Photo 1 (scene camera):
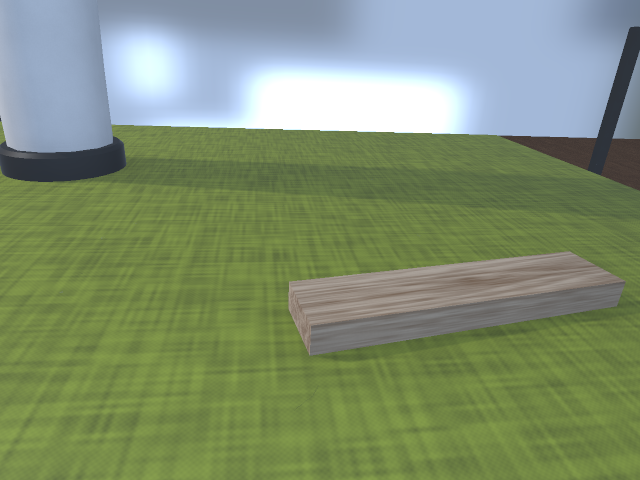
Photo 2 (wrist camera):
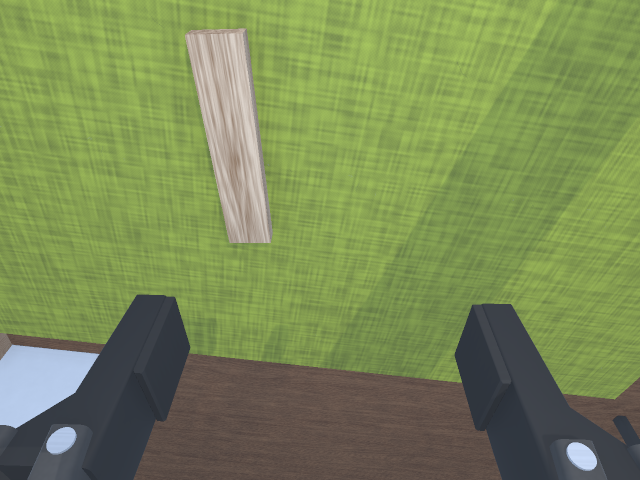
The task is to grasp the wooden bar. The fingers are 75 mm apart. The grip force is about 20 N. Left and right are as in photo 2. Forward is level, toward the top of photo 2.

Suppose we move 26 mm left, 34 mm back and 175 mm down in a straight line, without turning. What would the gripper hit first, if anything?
The wooden bar
